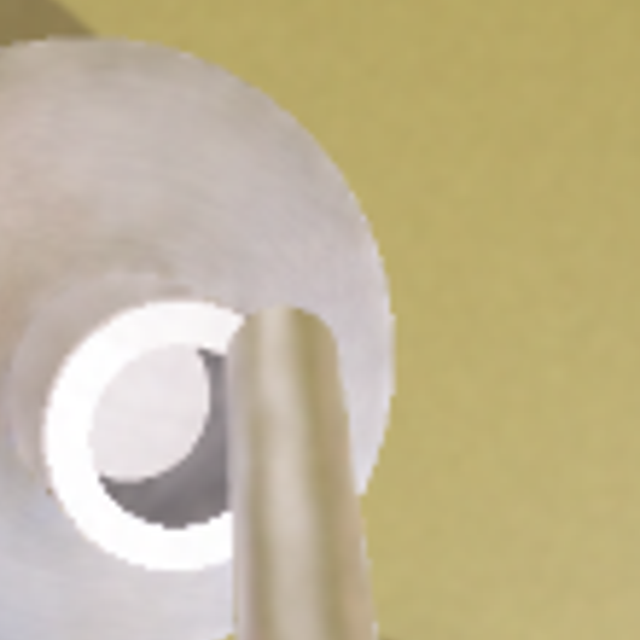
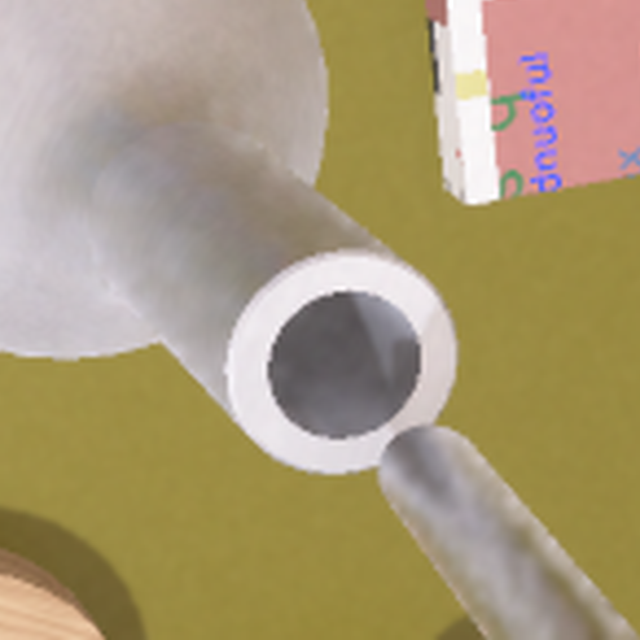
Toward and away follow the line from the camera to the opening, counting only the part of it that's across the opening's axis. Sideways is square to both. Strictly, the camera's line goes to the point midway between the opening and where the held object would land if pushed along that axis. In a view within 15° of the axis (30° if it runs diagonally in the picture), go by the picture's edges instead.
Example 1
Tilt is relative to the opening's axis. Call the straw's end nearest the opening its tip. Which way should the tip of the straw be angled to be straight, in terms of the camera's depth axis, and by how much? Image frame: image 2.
Toward the camera, 16°
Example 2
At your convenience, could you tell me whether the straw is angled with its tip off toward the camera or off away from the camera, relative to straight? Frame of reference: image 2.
Away
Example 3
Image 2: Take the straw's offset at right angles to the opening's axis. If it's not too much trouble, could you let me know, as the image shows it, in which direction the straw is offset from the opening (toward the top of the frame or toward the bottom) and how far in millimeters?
Toward the bottom of the frame, 1.7 mm
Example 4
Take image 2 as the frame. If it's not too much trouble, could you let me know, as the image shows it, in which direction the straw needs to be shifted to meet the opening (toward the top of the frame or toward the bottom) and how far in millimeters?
Toward the top of the frame, 1.7 mm
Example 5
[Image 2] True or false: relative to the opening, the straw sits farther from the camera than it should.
True
